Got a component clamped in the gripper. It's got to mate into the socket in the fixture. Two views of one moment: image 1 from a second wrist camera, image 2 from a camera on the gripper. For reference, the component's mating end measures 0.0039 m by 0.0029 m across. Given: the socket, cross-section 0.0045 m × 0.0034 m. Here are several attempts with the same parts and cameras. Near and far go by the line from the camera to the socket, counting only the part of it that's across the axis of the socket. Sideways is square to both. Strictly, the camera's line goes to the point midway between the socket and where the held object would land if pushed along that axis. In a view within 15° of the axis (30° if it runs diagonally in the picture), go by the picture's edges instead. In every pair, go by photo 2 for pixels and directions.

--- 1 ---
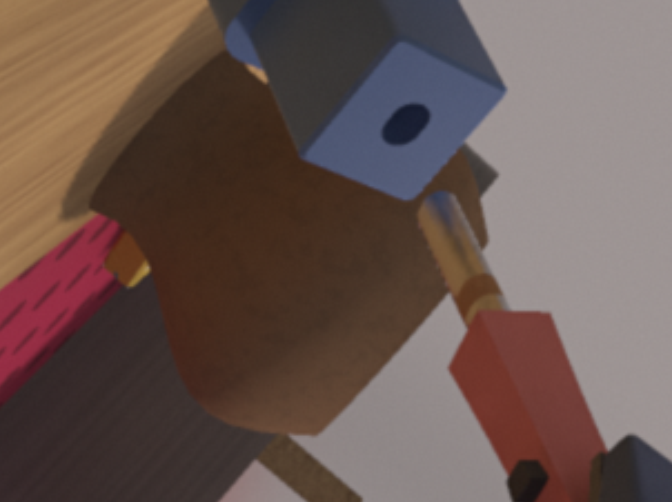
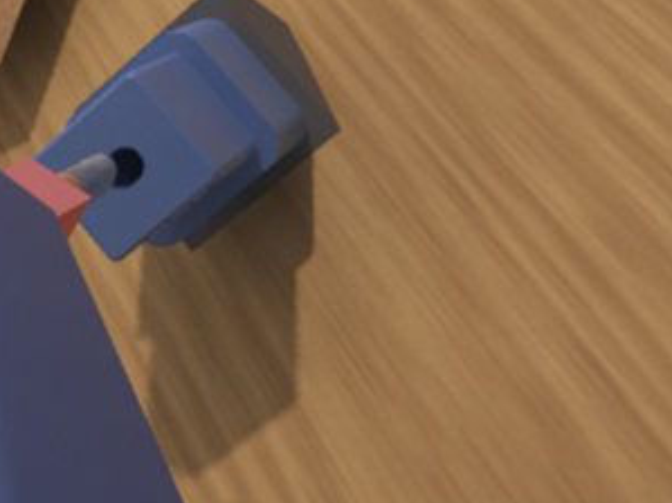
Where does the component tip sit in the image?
(98, 175)

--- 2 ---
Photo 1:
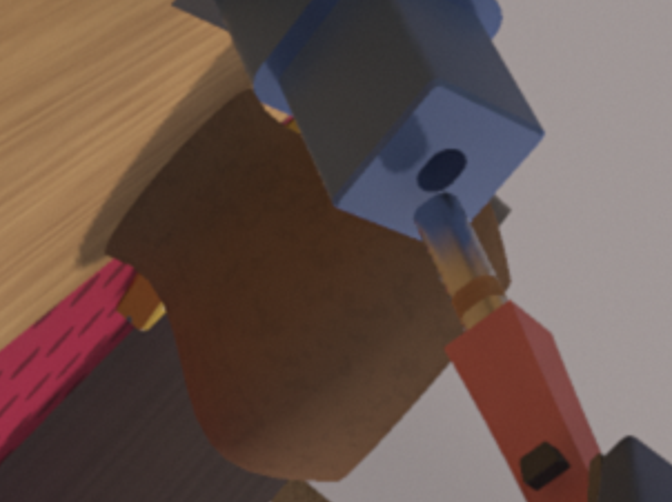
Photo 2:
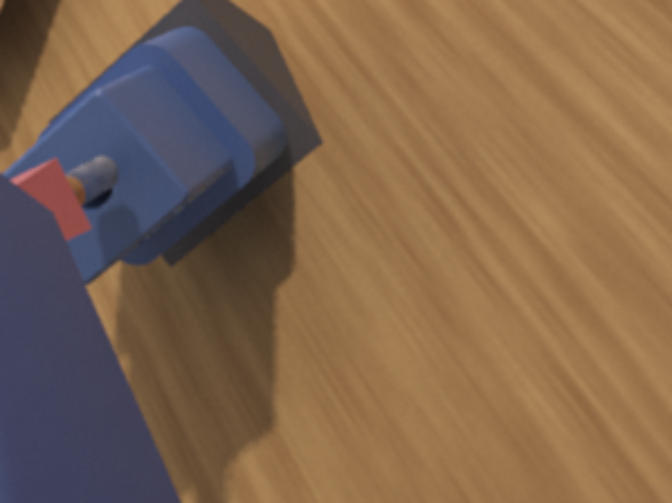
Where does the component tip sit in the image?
(98, 175)
